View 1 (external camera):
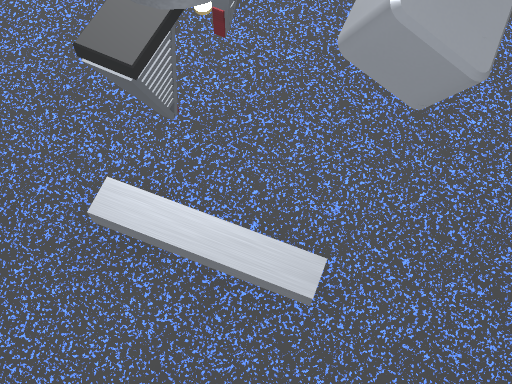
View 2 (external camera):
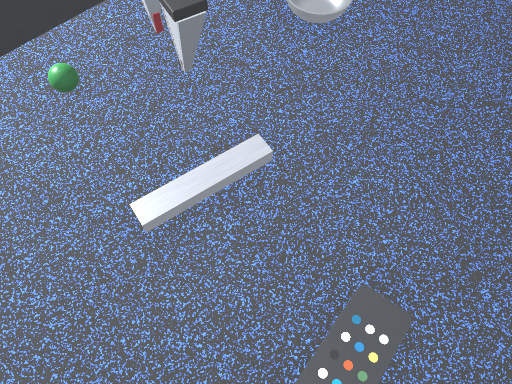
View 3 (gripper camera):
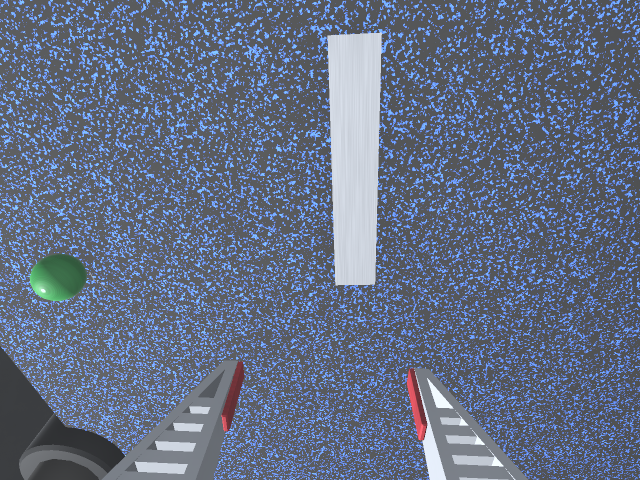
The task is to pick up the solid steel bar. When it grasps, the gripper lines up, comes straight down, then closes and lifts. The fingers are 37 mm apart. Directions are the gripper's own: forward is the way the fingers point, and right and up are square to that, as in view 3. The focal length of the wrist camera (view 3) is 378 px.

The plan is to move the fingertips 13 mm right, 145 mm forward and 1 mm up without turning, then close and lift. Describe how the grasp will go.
It's held firmly, and lifts cleanly.

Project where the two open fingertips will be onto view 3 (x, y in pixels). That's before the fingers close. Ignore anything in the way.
(322, 172) and (388, 174)

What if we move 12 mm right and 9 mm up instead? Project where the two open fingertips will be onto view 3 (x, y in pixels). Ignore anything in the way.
(294, 339) and (467, 346)

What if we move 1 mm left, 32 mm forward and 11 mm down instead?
(265, 318) and (383, 322)

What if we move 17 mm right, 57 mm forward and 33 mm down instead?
(324, 322) and (417, 326)

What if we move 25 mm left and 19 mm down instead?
(151, 420) and (298, 427)
